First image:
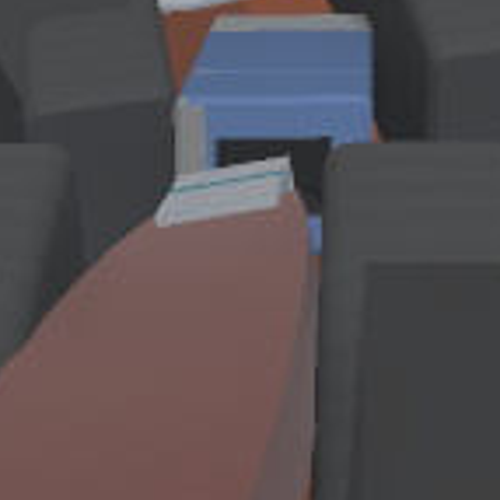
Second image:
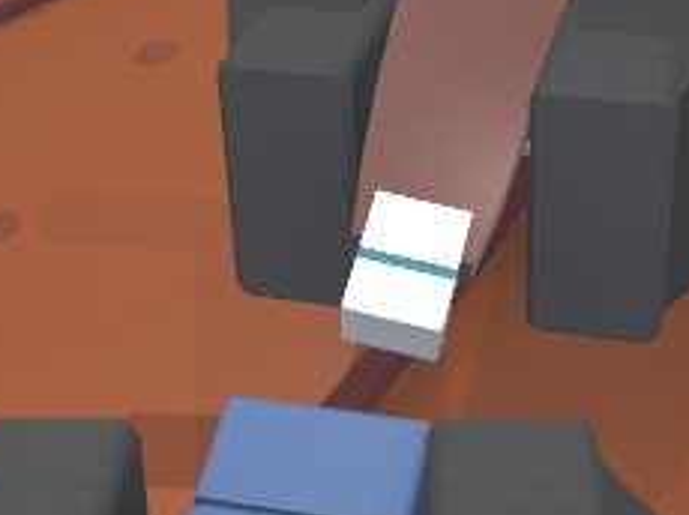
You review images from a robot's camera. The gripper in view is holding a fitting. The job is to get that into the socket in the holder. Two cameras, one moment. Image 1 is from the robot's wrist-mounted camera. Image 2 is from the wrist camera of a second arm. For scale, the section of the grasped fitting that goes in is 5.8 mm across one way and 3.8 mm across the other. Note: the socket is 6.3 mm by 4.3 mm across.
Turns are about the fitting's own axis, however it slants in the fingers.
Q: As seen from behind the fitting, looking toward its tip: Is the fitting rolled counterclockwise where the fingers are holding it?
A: Yes

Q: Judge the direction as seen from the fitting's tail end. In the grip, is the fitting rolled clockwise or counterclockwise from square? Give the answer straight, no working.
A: Counterclockwise

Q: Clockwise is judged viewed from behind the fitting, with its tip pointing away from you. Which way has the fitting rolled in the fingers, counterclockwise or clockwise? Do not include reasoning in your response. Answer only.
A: Counterclockwise
